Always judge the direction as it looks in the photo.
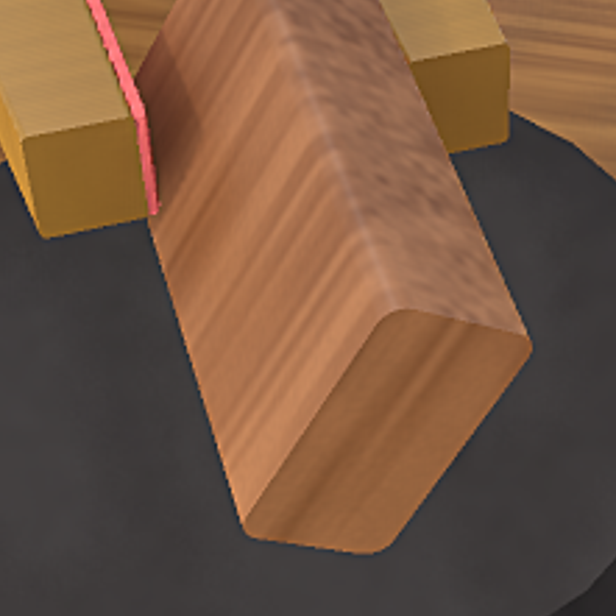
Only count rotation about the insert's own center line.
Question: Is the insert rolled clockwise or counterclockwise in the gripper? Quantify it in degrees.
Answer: 31 degrees clockwise
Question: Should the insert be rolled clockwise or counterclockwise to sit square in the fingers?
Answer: counterclockwise
